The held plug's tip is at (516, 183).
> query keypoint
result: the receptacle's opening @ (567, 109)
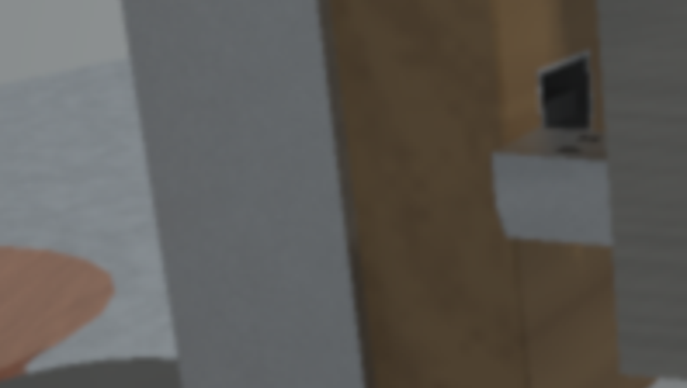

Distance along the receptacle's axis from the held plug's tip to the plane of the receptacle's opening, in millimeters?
0.3 mm
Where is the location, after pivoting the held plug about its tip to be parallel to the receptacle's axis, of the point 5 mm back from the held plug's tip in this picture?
(573, 187)
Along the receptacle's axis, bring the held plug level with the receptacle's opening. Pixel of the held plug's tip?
(513, 182)
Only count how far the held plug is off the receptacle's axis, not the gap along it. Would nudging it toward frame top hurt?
No
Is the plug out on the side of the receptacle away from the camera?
No
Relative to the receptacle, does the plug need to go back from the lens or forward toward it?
Back from the lens, 8.4 mm.
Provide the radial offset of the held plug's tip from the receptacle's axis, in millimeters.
10.5 mm
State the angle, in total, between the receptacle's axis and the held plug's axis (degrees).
2 degrees
